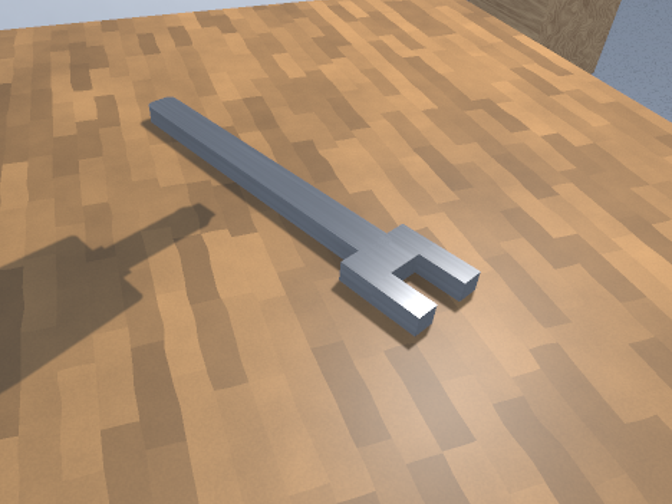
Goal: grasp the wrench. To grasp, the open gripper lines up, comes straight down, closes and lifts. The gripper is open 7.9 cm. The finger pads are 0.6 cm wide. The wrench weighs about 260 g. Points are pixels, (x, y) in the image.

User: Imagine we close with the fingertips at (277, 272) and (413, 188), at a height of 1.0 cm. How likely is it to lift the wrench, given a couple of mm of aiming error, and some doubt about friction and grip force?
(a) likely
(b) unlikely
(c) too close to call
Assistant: c
